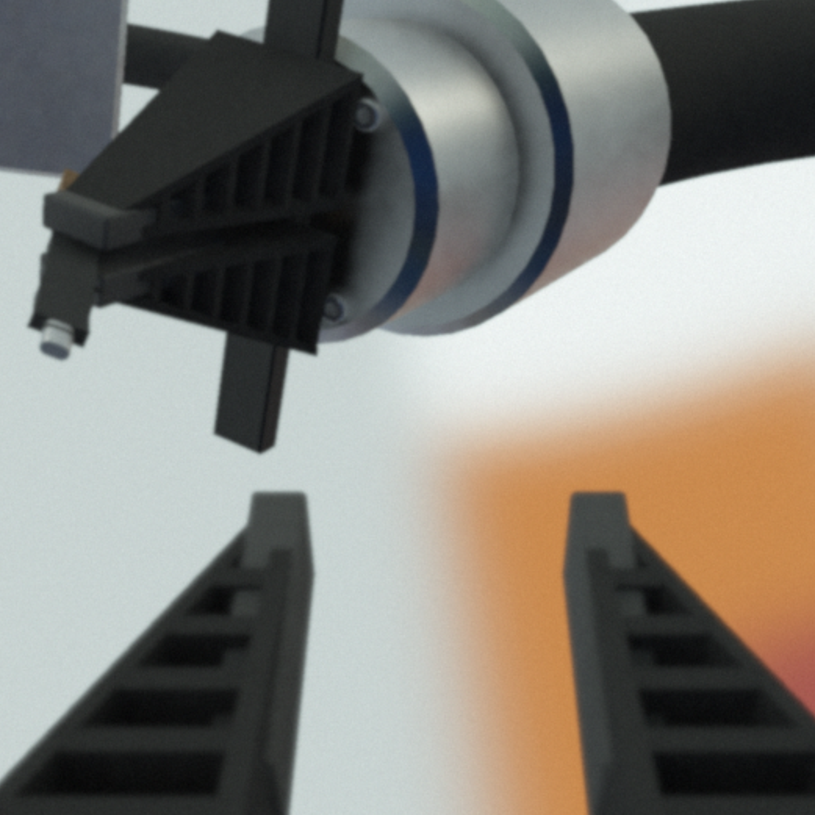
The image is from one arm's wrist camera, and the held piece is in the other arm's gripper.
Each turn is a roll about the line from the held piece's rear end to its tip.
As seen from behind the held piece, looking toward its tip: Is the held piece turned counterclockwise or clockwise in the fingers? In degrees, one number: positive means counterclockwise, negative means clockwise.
17

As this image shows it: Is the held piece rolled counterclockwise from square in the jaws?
No

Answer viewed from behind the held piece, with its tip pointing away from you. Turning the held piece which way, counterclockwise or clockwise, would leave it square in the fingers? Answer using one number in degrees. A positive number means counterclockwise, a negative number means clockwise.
-17
